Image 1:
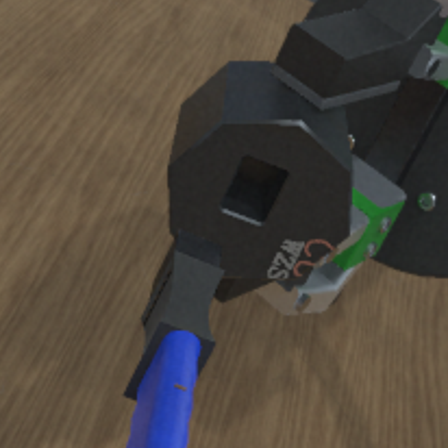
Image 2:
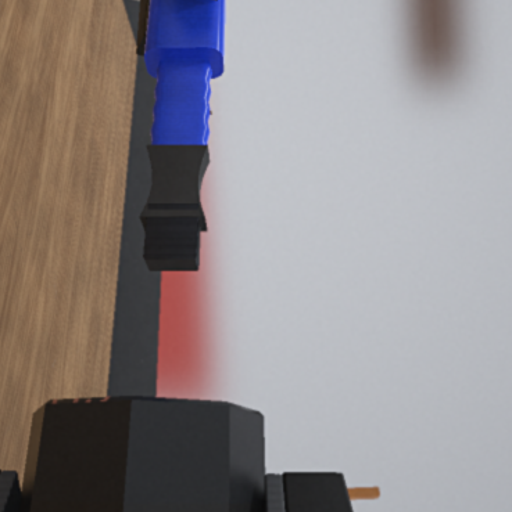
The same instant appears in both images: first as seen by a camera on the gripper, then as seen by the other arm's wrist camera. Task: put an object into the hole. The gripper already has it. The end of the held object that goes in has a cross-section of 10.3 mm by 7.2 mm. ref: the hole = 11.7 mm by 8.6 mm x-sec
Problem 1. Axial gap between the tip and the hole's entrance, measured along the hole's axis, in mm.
27.1 mm
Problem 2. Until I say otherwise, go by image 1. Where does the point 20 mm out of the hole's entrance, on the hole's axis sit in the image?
x=251, y=254
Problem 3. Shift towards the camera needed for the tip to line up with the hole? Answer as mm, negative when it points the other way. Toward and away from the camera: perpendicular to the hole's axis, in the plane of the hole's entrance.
-2.4
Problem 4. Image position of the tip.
x=187, y=262
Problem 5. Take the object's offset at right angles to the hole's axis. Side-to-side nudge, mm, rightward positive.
9.8 mm
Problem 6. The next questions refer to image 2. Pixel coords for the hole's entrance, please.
x=162, y=411
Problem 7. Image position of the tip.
x=171, y=265
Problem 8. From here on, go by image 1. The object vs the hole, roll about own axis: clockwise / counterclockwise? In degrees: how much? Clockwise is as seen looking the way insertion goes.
clockwise, 2°
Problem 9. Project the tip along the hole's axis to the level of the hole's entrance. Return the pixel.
x=201, y=174
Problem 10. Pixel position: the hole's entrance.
x=254, y=191
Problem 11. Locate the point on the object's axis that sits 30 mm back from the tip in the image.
x=164, y=397
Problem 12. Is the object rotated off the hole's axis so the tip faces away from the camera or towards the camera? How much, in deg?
away, 1°
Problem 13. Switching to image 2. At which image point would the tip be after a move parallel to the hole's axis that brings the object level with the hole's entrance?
x=163, y=418
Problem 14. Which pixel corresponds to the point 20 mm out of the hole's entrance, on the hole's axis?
x=168, y=286
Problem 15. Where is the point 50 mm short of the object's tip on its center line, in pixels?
x=184, y=60
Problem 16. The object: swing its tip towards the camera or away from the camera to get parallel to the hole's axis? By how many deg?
away, 1°
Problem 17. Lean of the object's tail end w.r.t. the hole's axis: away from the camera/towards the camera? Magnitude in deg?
away, 1°
